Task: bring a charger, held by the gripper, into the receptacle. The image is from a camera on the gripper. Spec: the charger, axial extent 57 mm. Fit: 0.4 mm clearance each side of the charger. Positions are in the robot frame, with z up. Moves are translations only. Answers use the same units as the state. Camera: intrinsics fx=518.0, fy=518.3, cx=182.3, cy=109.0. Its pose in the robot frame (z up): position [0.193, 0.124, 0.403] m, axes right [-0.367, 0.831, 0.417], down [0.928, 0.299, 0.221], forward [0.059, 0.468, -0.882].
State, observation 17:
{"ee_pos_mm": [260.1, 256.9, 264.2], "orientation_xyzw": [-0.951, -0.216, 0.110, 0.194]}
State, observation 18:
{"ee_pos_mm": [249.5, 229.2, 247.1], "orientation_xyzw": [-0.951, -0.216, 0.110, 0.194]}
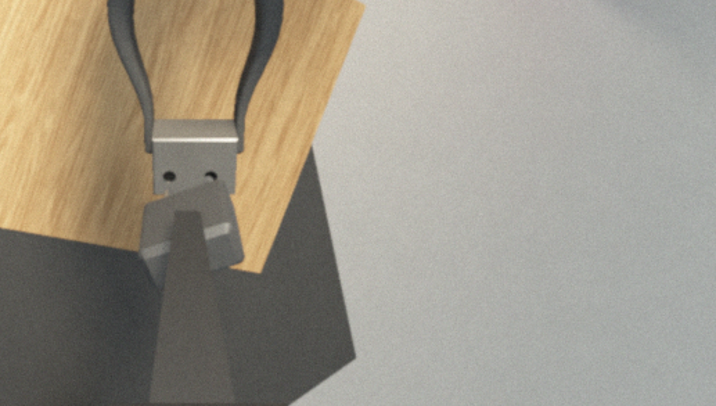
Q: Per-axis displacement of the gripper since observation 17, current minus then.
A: [-10.6, -27.7, -17.1]
